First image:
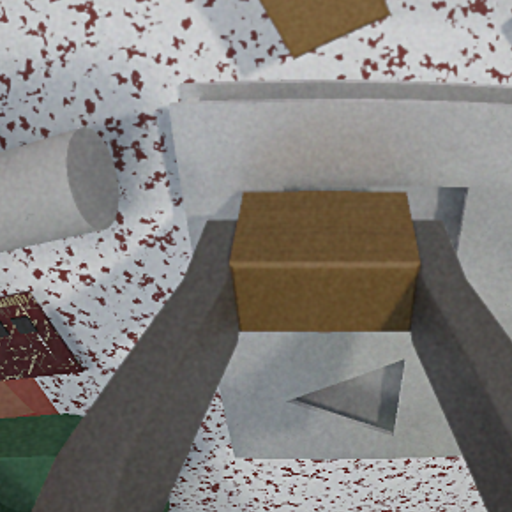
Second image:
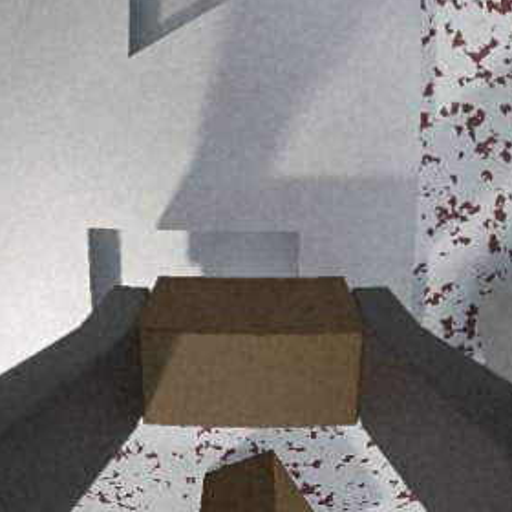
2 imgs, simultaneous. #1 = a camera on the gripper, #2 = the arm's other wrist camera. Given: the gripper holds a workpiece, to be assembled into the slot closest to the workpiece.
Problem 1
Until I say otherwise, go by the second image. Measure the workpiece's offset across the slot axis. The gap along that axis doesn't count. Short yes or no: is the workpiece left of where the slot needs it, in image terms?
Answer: No
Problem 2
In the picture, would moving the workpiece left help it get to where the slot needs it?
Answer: Yes
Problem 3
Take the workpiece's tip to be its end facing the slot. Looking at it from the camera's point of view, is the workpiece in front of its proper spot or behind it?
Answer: behind
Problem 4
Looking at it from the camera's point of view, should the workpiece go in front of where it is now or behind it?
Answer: front
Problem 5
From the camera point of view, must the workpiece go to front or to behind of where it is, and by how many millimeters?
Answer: To front, 4 mm
